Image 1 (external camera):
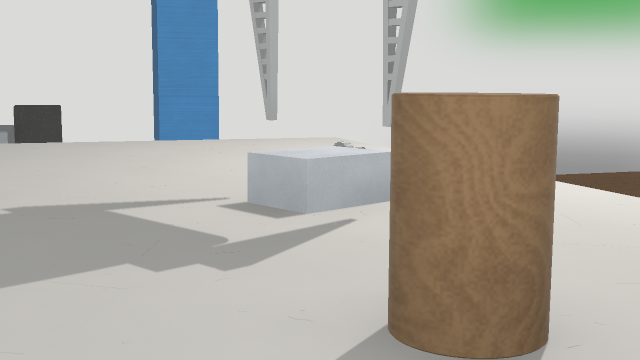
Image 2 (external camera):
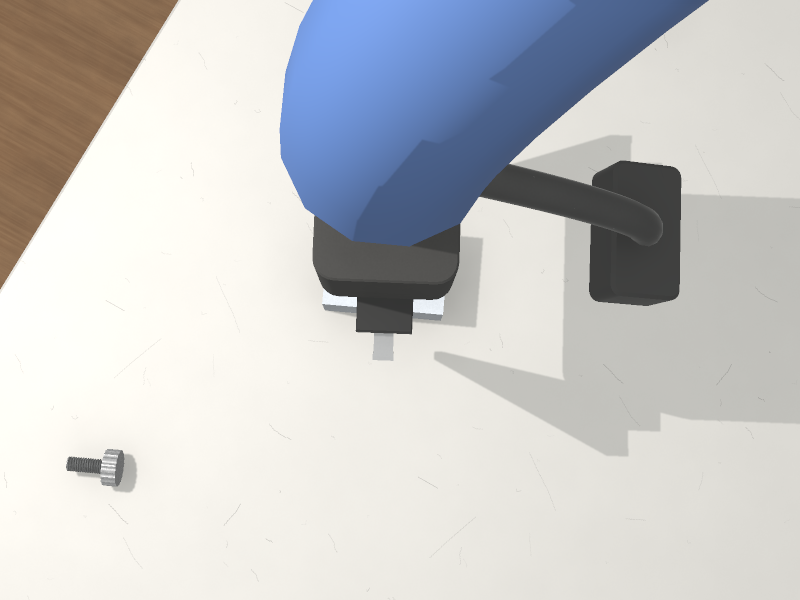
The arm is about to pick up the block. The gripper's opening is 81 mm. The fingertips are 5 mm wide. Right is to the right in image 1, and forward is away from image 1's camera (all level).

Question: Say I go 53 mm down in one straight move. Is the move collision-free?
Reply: No.
